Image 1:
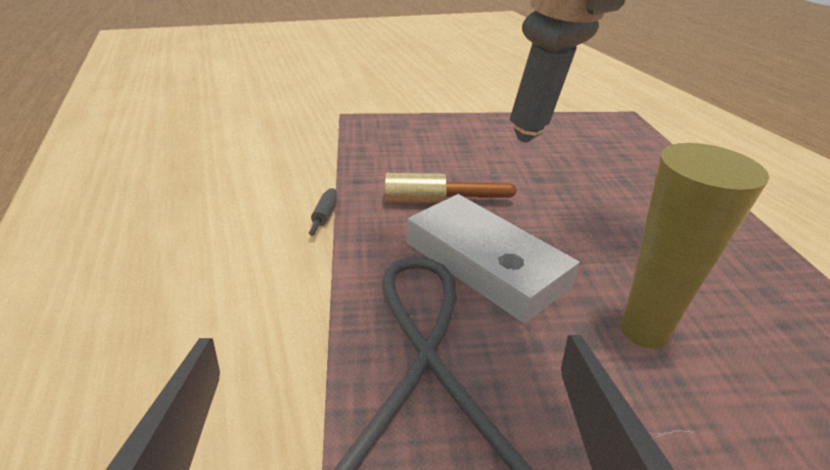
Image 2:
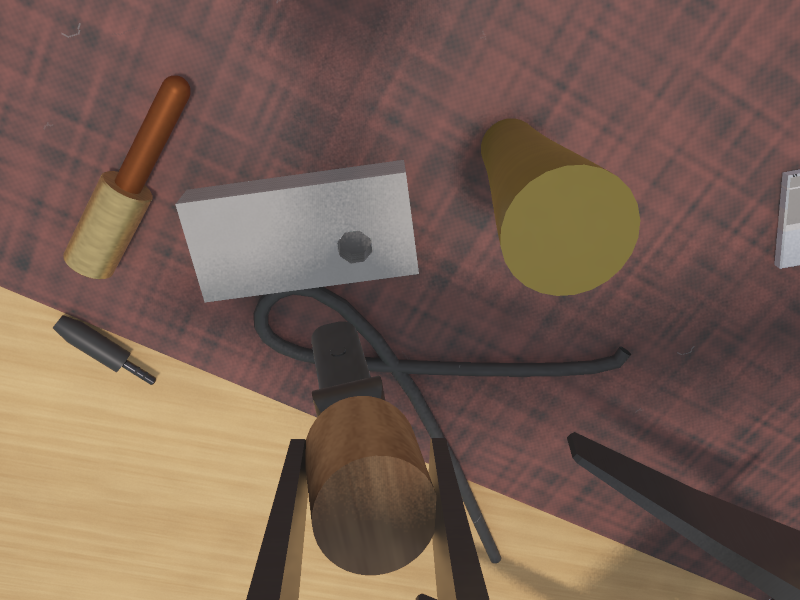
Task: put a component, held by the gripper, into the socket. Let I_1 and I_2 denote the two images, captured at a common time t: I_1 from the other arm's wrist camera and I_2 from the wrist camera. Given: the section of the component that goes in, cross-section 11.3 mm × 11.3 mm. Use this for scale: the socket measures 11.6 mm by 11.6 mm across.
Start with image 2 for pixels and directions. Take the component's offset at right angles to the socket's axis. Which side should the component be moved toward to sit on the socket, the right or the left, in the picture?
right

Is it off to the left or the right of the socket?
left

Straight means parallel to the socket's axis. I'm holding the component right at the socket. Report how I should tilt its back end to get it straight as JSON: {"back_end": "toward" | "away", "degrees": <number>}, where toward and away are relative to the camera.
{"back_end": "away", "degrees": 2}

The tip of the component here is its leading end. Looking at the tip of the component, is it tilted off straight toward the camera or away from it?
Away

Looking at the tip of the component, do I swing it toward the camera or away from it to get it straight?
Toward

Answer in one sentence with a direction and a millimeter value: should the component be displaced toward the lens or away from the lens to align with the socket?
It should be displaced 1 mm toward the lens.

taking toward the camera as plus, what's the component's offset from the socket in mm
-1 mm

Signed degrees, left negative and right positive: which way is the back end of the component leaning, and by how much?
+9°

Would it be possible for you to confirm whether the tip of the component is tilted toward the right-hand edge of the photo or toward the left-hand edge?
It is tilted toward the left-hand edge.
